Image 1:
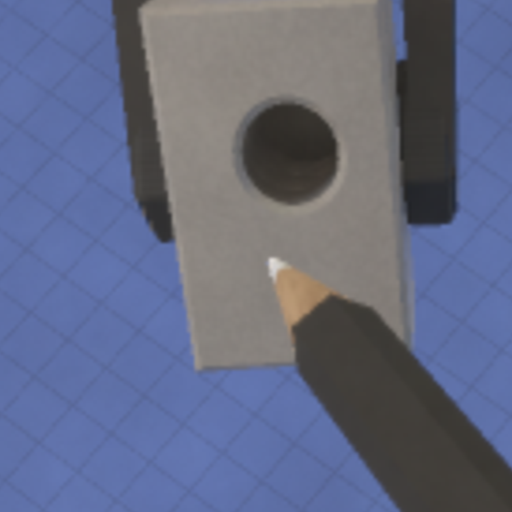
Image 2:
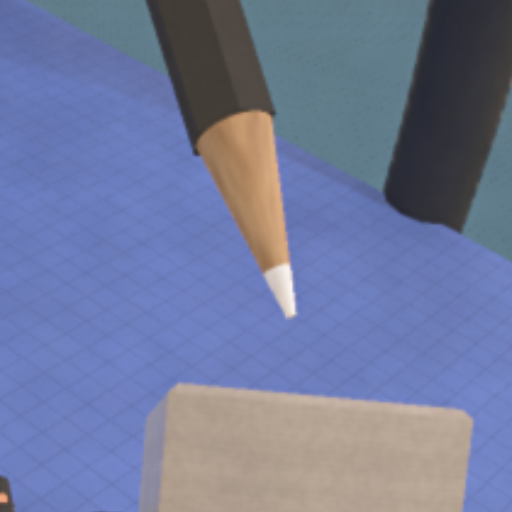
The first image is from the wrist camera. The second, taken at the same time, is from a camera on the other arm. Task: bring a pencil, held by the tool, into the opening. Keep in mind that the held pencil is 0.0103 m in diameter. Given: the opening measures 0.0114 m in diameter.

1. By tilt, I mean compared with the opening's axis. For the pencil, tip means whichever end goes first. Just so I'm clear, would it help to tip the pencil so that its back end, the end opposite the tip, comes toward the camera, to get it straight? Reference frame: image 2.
Yes
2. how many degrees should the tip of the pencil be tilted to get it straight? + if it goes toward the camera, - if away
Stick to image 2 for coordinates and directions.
-6°
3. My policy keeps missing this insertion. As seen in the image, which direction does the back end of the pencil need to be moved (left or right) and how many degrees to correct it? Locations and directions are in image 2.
Right, 23 degrees
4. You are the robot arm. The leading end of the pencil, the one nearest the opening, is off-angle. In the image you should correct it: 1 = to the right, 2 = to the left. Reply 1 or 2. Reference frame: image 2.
2
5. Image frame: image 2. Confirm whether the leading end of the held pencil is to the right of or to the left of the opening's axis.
right
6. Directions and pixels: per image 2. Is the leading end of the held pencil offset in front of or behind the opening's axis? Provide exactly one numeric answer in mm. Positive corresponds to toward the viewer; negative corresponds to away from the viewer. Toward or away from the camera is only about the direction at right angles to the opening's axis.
-9.5
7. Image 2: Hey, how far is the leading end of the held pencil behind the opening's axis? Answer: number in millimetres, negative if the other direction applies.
9.5
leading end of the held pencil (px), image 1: (272, 261)
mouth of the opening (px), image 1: (289, 156)
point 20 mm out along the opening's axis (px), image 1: (274, 194)
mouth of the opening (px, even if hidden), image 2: (276, 406)
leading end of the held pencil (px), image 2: (291, 316)
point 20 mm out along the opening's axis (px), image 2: (295, 207)
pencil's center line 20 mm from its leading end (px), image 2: (238, 148)
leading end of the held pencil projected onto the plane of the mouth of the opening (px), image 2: (281, 413)
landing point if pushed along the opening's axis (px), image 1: (280, 238)
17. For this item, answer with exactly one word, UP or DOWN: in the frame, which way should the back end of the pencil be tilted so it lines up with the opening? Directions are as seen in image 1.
UP
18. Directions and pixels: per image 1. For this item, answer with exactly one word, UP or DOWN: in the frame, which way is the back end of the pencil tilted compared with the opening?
DOWN
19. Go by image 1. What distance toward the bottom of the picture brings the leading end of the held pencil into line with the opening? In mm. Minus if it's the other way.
-9.3
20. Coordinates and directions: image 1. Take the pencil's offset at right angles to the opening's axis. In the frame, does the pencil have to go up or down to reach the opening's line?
It has to go up in the frame.
